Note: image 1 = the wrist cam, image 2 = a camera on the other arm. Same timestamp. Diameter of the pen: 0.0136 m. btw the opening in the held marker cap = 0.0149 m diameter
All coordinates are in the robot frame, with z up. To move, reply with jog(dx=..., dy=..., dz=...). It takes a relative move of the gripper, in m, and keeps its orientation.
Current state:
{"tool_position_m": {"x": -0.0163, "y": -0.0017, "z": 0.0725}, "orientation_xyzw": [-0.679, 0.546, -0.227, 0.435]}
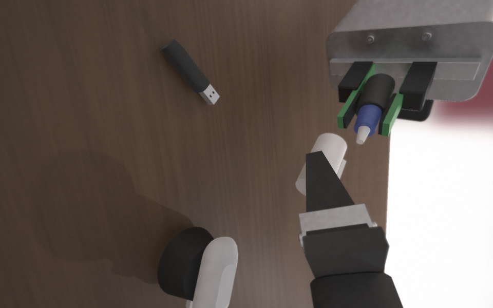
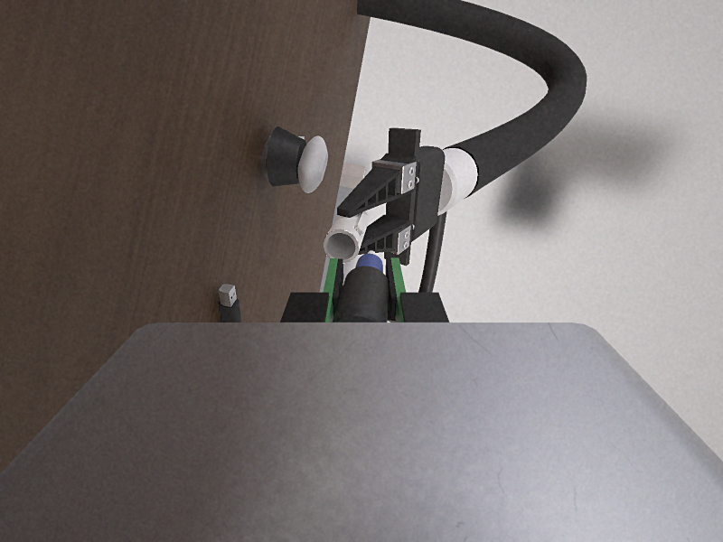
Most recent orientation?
[-0.679, 0.546, -0.227, 0.435]

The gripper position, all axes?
{"x": -0.0163, "y": -0.0017, "z": 0.0725}

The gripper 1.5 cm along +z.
jog(dx=0.0000, dy=0.0000, dz=0.0150)
